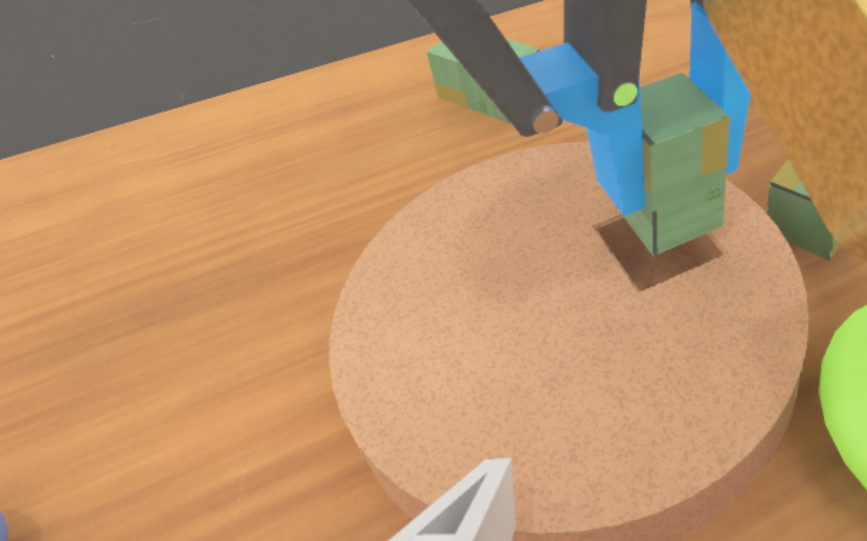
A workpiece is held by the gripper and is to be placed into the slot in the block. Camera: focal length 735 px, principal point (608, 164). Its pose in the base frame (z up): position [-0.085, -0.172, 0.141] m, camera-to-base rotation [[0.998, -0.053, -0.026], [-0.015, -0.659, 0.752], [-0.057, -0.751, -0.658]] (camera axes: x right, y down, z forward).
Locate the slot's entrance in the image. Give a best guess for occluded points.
(658, 239)

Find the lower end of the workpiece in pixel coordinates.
(668, 216)

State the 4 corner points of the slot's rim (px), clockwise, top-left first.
(595, 226), (674, 194), (724, 252), (639, 289)

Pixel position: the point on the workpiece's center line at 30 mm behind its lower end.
(667, 112)

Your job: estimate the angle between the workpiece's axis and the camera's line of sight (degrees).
44.5 degrees

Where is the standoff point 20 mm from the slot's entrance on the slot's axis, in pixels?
(657, 175)

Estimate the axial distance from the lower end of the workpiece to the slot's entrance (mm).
5 mm

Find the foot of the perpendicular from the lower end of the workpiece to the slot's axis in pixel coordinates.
(658, 225)

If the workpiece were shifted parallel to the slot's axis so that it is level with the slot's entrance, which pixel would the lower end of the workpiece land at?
(668, 230)

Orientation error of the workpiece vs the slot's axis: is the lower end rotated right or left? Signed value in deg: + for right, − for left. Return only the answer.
0.0

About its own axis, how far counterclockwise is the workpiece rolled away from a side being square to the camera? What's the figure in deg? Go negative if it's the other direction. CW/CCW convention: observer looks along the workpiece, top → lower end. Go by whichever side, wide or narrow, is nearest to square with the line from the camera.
+30.0

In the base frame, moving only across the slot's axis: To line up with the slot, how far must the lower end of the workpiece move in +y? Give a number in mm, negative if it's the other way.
-3

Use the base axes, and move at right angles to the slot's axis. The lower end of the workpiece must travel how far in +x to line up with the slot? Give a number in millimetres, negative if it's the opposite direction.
-2

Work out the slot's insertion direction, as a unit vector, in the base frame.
[0.00, 0.00, -1.00]

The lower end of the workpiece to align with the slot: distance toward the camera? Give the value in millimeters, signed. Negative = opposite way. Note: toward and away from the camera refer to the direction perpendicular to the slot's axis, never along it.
+3

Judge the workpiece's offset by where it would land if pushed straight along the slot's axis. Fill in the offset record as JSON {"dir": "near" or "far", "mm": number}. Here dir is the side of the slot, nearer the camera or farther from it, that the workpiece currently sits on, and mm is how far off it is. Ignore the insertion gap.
{"dir": "far", "mm": 3}

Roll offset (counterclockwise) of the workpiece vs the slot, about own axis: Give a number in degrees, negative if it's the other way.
0.0
